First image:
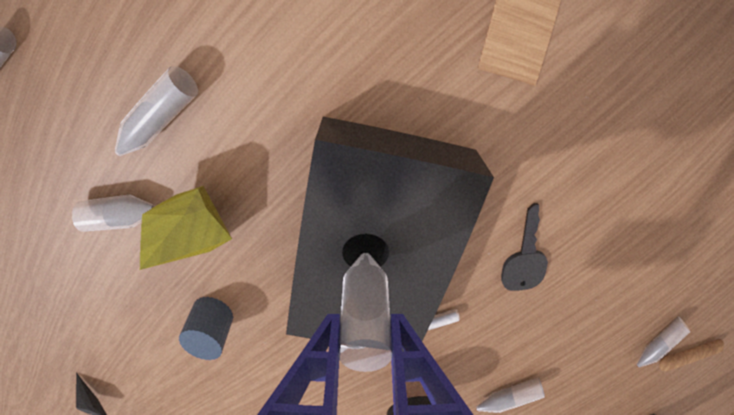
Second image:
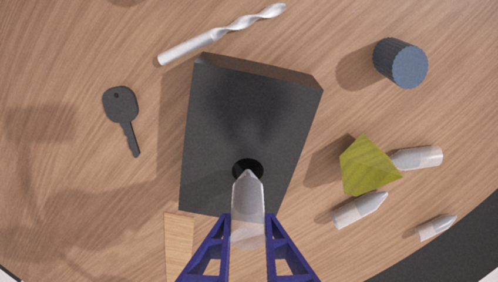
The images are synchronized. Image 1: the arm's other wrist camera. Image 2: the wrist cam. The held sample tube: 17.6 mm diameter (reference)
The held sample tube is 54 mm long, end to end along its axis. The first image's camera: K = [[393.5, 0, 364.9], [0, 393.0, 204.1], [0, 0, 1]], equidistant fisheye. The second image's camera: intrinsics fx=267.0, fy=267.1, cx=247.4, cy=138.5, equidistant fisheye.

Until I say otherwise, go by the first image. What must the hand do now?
It's lined up and straight, so push it straight in.
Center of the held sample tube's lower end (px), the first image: (365, 257)
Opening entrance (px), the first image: (365, 253)
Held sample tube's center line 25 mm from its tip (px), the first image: (365, 296)
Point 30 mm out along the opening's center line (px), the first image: (365, 300)
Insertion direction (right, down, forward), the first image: [0.00, -0.50, 0.87]
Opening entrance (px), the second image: (247, 171)
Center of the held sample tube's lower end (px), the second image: (247, 171)
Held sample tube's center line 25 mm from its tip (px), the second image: (247, 198)
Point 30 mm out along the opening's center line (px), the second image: (247, 203)
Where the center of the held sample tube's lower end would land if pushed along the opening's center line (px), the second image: (247, 170)
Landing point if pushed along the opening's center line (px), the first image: (365, 254)
